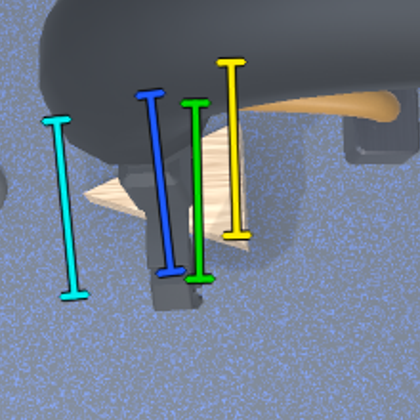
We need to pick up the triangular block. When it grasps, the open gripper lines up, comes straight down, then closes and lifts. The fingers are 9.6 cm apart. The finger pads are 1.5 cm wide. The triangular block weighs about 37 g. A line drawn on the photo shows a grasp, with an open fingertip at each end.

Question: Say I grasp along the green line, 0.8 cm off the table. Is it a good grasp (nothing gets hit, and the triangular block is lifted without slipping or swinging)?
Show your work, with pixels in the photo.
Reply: Open fingertips: (195, 103) and (199, 279)
Way in: clear.
The fingers overlap it by 1.5 cm from their tips.
Width at the pads: 5.2 cm
Once gripped, the pads press on it about 20° from head-on.
Weight: about 37 g
Center of mass: (191, 190), 0.3 cm horizontally from the middle of where it's gripped
The pads can hold that.
Answer: Yes.
